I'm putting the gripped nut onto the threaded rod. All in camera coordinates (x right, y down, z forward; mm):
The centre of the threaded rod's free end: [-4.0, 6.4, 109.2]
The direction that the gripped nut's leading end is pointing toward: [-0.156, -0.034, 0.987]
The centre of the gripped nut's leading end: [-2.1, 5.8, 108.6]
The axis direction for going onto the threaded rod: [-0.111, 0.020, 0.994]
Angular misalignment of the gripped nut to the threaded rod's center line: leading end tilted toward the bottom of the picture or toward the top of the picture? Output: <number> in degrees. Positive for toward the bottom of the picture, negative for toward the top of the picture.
-3
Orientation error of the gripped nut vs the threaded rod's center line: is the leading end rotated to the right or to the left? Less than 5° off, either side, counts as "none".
none
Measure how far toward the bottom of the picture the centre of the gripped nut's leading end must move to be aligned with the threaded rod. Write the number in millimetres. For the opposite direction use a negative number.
+1
